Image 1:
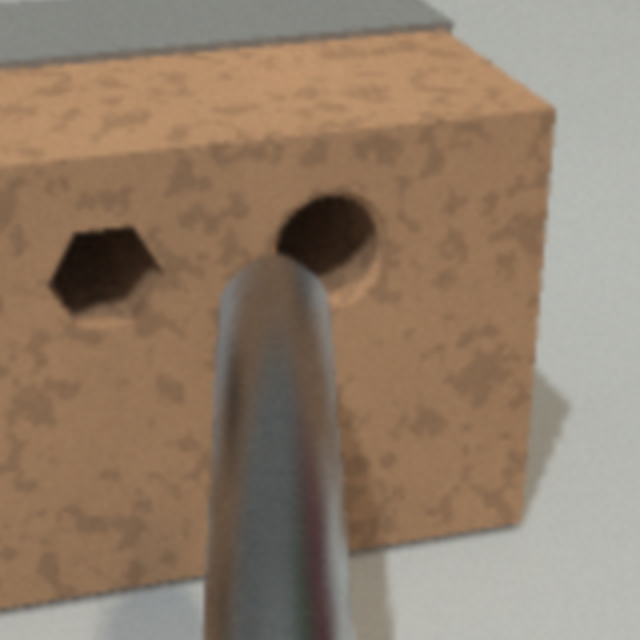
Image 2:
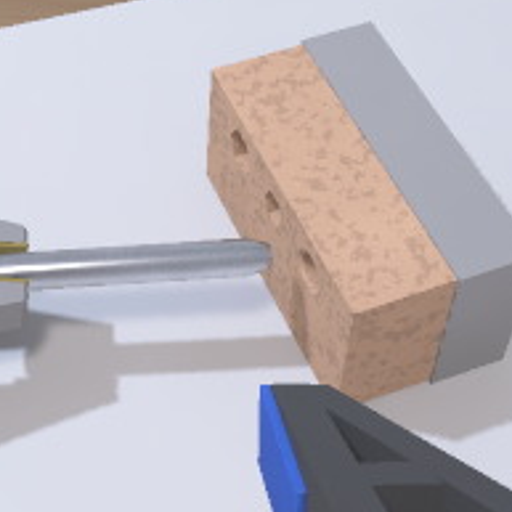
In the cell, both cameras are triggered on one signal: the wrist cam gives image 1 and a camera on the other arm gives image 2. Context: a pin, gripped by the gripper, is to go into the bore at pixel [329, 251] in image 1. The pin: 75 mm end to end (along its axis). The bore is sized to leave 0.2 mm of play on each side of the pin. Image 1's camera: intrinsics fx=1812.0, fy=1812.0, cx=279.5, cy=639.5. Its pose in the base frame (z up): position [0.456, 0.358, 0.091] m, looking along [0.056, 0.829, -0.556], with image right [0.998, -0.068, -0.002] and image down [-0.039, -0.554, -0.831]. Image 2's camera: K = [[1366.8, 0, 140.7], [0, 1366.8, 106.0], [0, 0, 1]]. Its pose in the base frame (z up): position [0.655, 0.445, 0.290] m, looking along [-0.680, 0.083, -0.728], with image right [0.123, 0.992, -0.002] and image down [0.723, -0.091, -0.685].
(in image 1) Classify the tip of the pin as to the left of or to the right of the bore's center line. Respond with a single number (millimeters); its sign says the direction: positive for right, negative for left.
-7.1

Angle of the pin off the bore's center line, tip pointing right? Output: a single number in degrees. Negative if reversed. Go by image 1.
17.1

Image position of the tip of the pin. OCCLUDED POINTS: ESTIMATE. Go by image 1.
(274, 285)

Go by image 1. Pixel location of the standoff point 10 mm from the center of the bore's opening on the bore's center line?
(369, 295)

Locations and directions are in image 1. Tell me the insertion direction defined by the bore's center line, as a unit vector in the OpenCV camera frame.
[-0.30, -0.53, 0.79]

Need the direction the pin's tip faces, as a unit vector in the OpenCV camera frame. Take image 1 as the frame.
[-0.01, -0.57, 0.82]

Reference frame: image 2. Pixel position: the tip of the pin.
(271, 255)

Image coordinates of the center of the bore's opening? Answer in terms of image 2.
(308, 271)

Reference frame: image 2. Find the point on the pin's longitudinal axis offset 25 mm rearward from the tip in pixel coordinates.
(165, 262)

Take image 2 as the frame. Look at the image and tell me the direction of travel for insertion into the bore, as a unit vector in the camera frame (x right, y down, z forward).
[0.94, -0.26, 0.24]

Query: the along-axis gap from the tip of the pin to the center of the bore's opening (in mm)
6.5

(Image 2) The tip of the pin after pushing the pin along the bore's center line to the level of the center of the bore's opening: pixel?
(296, 247)

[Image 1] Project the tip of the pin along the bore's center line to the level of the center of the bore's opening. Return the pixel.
(251, 257)
